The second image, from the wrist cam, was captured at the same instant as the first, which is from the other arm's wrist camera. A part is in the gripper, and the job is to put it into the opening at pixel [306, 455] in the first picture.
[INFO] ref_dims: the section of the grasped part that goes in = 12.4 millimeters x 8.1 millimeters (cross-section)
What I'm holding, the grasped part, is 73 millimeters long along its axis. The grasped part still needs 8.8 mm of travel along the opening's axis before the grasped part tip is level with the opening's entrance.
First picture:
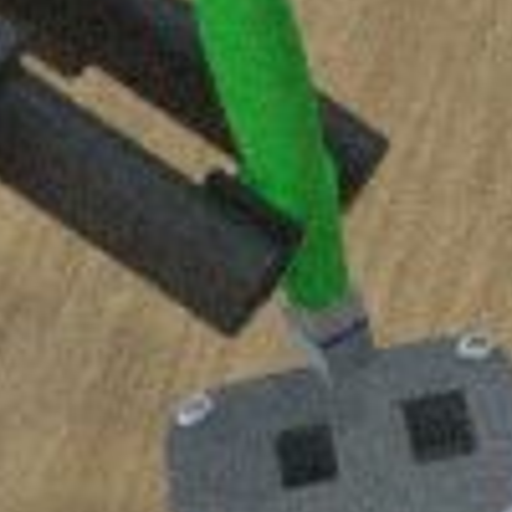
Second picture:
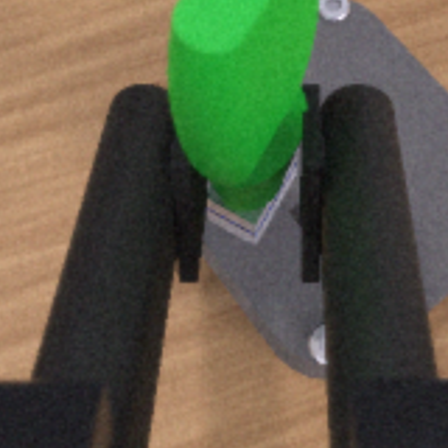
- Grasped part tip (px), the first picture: (335, 354)
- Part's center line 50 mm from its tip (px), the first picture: (264, 88)
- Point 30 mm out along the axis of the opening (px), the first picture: (270, 309)
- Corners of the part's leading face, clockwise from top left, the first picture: (294, 348), (338, 324), (376, 361), (332, 385)
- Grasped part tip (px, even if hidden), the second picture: (252, 198)
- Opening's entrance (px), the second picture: (334, 207)
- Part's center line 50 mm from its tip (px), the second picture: (248, 76)
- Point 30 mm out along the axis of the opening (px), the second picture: (350, 142)
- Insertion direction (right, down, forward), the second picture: [-0.04, 0.47, 0.88]
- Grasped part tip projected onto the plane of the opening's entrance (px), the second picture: (253, 214)
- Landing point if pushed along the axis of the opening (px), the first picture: (344, 395)
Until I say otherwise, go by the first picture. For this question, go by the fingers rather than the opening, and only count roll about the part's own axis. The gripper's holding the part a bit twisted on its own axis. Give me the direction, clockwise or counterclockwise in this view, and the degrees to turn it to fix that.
Counterclockwise, 29°
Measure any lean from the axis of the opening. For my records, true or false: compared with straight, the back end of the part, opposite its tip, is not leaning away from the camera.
False
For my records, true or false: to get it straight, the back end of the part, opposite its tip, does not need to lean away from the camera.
True
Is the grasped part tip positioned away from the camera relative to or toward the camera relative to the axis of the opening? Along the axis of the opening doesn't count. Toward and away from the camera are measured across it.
Away
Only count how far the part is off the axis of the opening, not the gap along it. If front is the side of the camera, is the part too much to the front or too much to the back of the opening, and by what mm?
Too much to the back, 11 mm.
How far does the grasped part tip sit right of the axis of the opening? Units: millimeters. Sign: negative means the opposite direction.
8
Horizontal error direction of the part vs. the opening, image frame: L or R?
R
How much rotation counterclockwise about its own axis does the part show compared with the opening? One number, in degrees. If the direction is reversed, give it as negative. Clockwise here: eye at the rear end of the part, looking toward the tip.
23
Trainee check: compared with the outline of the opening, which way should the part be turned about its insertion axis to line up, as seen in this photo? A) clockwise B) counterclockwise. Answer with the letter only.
A
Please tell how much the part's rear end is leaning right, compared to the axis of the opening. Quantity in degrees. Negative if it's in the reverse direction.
-2
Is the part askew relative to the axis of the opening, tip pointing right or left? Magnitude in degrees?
Right, 2 degrees
